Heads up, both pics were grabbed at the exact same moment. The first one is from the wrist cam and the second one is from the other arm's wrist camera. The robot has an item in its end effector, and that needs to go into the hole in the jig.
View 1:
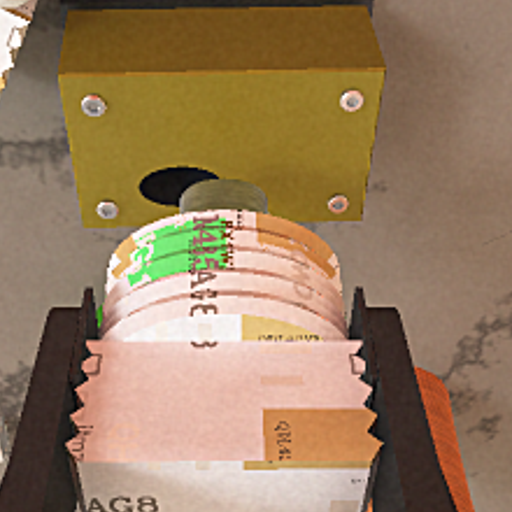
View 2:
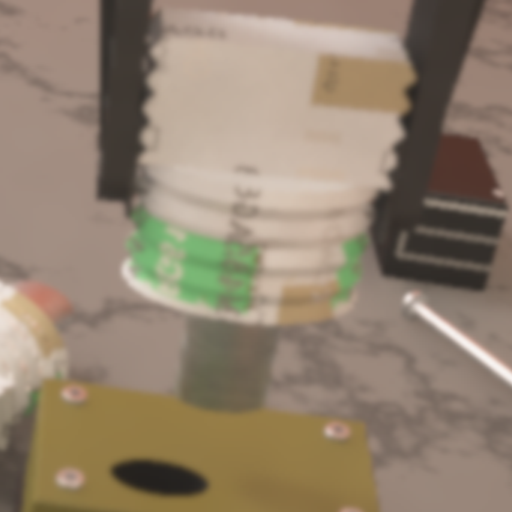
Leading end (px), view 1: (224, 198)
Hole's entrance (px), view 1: (181, 187)
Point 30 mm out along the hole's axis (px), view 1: (183, 299)
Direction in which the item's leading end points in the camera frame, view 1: [-0.01, -0.71, 0.71]
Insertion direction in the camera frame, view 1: [-0.05, -0.76, 0.65]
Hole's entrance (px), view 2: (159, 477)
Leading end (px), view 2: (219, 399)
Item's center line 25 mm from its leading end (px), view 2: (243, 261)
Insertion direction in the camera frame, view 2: [-0.13, 0.84, 0.53]
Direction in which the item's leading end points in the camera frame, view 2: [-0.09, 0.88, 0.47]
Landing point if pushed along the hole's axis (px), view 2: (205, 458)
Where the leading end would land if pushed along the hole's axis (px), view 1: (221, 156)
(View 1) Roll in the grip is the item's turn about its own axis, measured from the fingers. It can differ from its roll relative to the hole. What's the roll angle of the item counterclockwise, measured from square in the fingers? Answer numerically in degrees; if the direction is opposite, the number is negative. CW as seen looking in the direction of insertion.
0
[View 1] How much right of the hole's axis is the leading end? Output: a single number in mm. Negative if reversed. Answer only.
7.8
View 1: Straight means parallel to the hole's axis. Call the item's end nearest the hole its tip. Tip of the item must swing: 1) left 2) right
1
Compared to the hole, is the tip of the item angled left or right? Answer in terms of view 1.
Right.
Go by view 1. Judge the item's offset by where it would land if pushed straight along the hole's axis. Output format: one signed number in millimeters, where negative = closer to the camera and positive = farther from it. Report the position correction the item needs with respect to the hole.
6.8
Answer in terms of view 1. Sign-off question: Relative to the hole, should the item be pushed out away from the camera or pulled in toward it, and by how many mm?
Out away from the camera, 6.8 mm
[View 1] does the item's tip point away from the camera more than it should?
yes
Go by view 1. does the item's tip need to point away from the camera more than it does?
no
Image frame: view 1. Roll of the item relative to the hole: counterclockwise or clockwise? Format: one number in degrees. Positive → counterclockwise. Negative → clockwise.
0
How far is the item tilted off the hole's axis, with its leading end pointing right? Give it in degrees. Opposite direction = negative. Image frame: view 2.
3
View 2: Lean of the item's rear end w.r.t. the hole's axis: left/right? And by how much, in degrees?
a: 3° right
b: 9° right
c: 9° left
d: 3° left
d
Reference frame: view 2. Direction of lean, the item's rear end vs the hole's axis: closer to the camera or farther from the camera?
Farther
